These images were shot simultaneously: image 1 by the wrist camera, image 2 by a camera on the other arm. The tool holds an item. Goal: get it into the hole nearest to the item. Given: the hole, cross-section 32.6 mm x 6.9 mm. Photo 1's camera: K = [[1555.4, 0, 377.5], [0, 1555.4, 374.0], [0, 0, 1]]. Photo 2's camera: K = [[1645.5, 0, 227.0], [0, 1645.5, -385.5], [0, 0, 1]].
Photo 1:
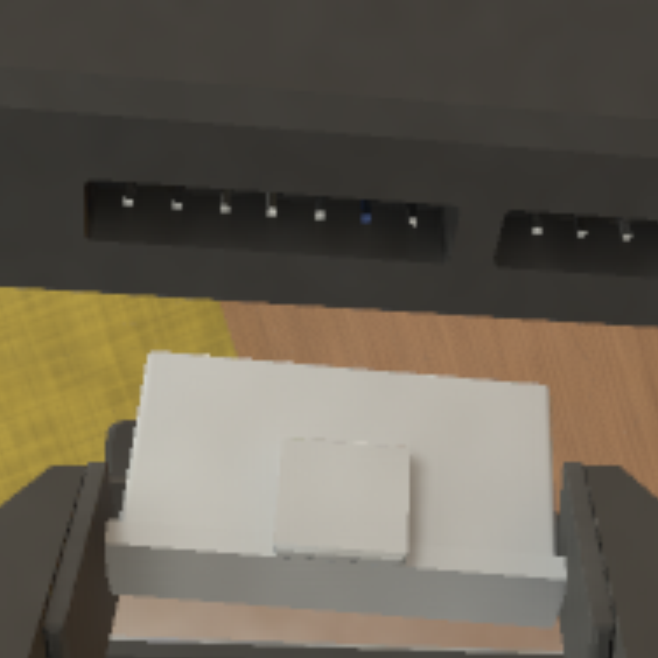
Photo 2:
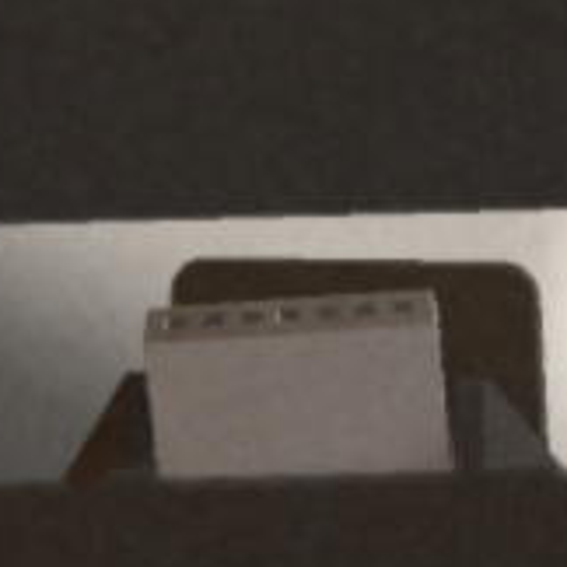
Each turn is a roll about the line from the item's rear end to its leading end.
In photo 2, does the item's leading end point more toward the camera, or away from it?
Toward
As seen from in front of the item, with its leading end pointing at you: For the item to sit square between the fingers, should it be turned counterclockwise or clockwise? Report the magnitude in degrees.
Clockwise, 5 degrees
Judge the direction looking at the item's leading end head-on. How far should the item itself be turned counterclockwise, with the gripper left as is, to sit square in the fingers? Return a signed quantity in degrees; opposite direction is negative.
-5
